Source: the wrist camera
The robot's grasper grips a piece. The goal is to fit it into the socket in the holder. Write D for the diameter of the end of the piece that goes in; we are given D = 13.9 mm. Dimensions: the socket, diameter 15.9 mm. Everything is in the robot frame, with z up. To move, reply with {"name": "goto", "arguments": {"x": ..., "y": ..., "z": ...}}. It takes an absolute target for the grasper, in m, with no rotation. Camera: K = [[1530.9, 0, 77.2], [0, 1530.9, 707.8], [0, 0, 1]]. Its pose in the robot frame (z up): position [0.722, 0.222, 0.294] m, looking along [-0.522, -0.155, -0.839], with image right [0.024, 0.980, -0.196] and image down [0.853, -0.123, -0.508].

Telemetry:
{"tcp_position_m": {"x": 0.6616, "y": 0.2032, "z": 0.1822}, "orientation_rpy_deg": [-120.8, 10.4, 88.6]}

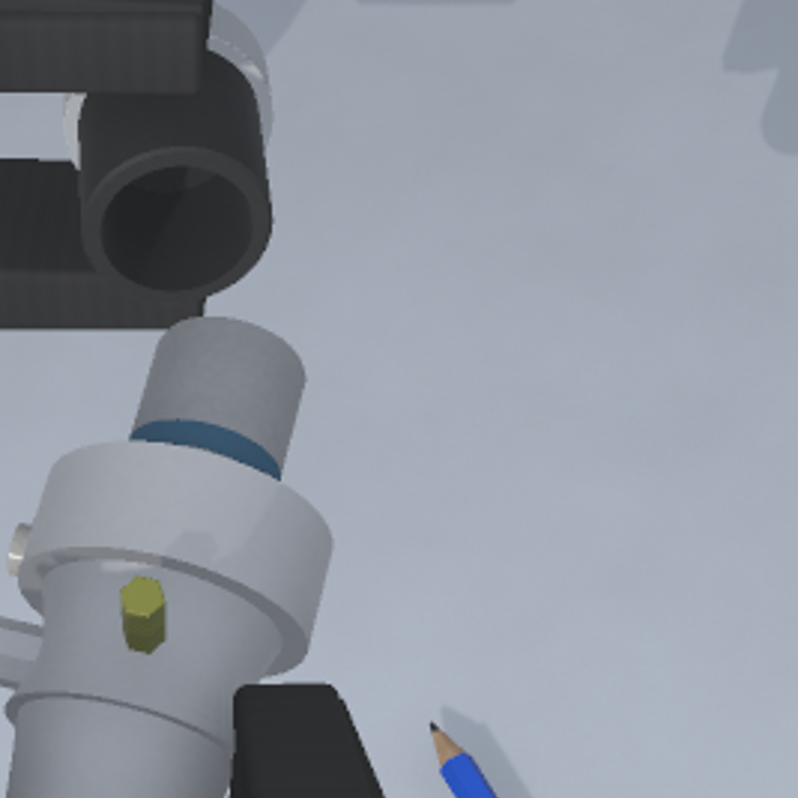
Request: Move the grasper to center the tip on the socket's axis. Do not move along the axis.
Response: {"name": "goto", "arguments": {"x": 0.6618, "y": 0.1987, "z": 0.1770}}
